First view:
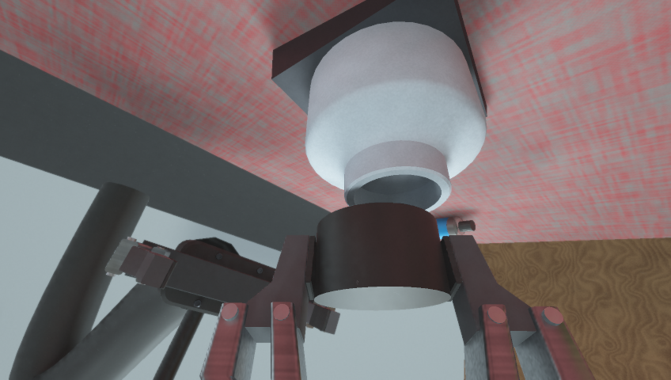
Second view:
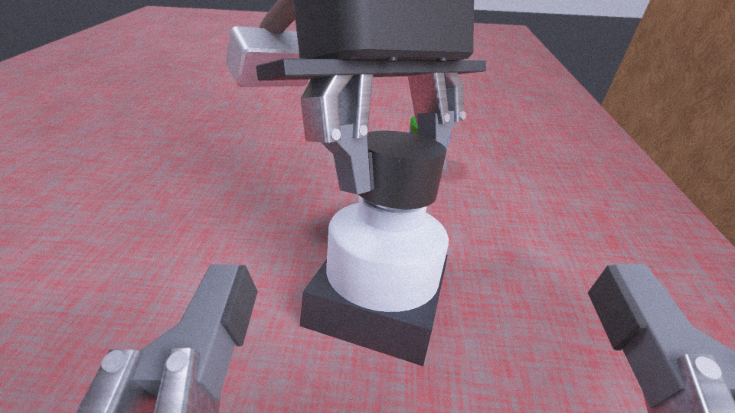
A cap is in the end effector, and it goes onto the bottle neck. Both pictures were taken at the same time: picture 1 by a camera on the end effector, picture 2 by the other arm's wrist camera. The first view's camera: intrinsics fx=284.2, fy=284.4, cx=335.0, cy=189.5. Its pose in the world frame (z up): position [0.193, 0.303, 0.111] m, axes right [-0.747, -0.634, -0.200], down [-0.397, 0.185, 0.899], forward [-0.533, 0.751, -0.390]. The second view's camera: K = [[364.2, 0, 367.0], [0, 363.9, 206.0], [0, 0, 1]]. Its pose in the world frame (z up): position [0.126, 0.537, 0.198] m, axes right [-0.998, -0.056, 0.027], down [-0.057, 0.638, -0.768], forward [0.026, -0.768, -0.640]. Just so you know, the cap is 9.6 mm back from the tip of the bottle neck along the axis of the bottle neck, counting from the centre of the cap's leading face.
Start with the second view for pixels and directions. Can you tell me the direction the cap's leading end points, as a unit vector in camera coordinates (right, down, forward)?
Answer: [-0.11, 0.88, 0.46]
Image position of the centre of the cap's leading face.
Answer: (394, 189)
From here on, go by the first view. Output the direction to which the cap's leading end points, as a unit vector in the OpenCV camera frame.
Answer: [0.01, -0.86, 0.51]
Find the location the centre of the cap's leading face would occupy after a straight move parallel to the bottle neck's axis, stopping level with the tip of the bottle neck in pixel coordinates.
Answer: (374, 207)
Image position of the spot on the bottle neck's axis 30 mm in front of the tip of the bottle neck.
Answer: (405, 278)
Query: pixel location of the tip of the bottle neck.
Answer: (396, 198)
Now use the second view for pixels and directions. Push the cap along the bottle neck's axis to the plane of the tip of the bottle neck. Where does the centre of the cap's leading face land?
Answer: (392, 205)
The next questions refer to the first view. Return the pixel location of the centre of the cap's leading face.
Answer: (375, 229)
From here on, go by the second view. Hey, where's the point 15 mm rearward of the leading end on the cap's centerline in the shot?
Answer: (398, 163)
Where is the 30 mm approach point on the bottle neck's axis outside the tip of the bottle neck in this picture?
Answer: (400, 147)
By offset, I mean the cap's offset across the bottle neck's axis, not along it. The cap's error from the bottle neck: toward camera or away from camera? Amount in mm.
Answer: Toward camera, 10.8 mm.
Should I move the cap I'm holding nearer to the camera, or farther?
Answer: I should move it farther.
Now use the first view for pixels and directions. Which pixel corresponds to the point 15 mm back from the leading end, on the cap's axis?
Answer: (378, 268)
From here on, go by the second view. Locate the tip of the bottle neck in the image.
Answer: (393, 197)
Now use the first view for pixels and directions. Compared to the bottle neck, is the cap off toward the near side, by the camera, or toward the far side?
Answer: Toward the far side, 6.2 mm.
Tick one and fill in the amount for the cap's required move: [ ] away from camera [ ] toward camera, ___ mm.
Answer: Toward camera, 6.2 mm
